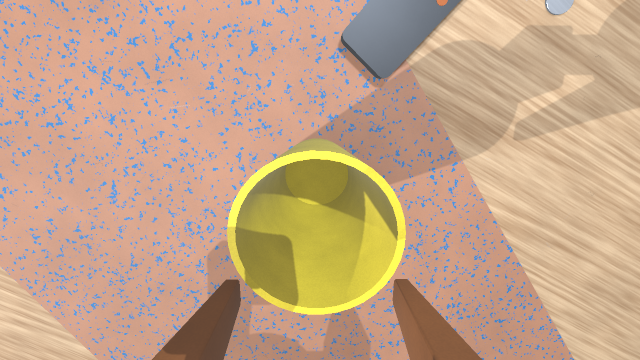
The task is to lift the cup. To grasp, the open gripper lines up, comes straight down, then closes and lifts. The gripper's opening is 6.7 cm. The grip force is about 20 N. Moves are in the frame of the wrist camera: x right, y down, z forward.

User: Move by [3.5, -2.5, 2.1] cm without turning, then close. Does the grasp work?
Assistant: Yes
